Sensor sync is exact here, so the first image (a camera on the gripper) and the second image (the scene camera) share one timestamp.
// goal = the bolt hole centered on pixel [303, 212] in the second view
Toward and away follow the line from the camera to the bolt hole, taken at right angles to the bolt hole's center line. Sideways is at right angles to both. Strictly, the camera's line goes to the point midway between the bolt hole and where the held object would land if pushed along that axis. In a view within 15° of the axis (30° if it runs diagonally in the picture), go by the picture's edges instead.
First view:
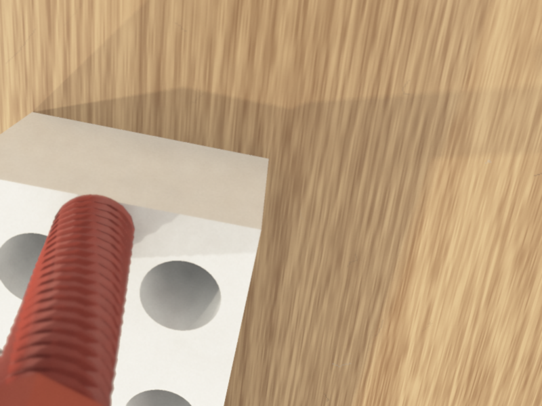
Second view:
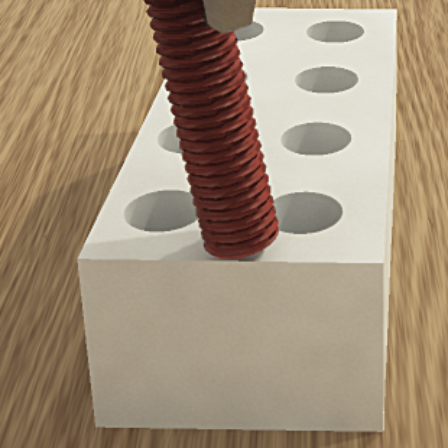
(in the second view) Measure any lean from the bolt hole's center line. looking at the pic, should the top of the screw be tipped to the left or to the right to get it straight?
right
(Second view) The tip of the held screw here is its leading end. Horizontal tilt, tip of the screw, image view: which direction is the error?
Right
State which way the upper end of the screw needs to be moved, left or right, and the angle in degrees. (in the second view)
Right, 9 degrees
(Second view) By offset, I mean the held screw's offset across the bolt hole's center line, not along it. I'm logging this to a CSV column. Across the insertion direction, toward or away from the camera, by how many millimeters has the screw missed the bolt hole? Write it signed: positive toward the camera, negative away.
14
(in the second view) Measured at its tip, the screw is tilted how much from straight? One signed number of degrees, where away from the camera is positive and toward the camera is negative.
-3°
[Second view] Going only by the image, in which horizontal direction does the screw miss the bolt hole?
Leftward
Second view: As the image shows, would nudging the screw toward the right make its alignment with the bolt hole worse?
No
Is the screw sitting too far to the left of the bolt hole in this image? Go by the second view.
Yes
